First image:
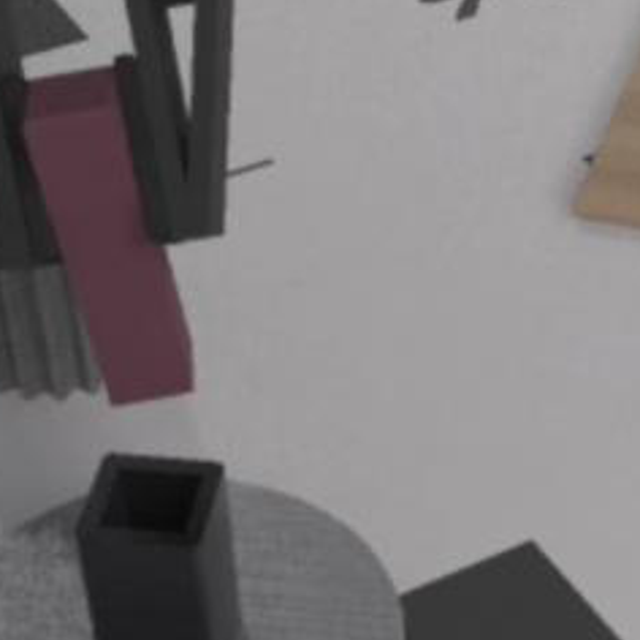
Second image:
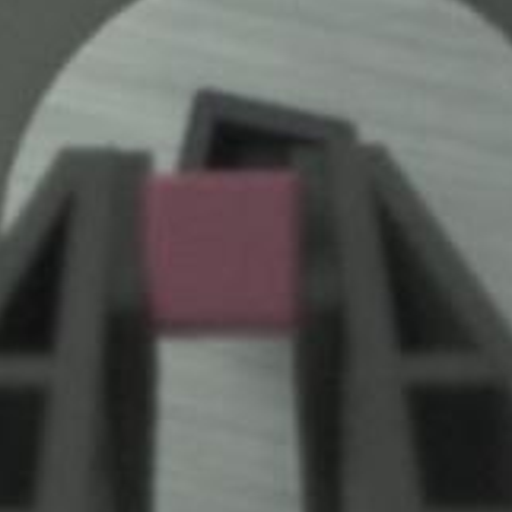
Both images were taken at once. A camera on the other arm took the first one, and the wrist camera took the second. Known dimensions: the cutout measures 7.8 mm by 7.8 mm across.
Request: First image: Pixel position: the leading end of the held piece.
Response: [153, 377]
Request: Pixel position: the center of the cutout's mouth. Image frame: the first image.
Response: [150, 498]
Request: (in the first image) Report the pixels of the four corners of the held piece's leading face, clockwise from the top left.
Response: [117, 361], [188, 348], [190, 393], [117, 406]
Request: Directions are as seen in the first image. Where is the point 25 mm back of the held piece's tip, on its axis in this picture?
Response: [81, 135]
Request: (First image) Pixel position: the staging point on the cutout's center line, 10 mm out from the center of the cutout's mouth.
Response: [138, 412]
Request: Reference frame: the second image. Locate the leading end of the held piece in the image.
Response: [224, 278]
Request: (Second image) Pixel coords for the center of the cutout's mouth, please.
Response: [257, 186]
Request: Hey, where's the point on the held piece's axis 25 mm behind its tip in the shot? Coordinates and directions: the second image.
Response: [223, 255]
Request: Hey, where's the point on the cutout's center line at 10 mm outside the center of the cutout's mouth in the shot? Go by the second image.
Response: [239, 166]
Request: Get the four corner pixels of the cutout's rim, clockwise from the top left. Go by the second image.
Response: [214, 116], [327, 142], [301, 258], [187, 230]
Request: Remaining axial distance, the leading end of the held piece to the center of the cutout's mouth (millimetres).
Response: 8.4 mm
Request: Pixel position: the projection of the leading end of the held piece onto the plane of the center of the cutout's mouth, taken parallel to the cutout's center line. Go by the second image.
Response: [240, 288]
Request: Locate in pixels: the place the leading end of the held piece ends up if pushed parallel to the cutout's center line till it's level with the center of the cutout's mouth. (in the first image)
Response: [163, 448]
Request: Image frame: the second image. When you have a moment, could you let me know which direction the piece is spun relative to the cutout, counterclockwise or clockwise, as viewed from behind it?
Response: Counterclockwise
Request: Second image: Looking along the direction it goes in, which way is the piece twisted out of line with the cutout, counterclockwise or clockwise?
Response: It's twisted 15° counterclockwise out of line.
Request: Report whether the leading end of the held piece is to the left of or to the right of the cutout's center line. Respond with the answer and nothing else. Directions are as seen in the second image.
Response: Left
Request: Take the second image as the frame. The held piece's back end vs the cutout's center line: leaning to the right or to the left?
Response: Right
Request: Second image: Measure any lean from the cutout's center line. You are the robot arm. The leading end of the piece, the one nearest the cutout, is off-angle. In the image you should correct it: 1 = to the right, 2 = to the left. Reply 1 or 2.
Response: 1
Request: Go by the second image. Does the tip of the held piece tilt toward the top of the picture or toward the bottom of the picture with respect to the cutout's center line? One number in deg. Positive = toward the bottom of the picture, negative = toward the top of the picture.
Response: -2
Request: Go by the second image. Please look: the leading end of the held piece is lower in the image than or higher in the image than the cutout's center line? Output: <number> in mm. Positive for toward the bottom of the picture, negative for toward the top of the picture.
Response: 6.6
